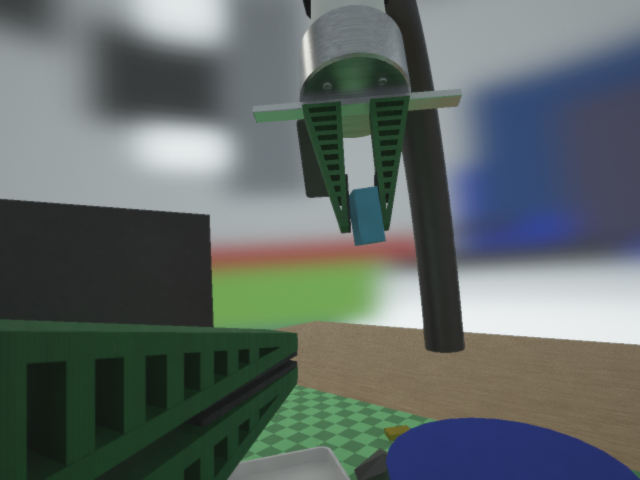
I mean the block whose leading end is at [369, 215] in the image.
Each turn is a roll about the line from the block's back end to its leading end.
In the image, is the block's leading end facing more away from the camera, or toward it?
Toward

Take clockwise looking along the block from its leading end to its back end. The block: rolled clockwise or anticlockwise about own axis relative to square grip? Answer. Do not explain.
Anticlockwise

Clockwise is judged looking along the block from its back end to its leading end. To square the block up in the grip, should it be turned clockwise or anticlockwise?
Anticlockwise

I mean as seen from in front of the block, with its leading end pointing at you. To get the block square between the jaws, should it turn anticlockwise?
No
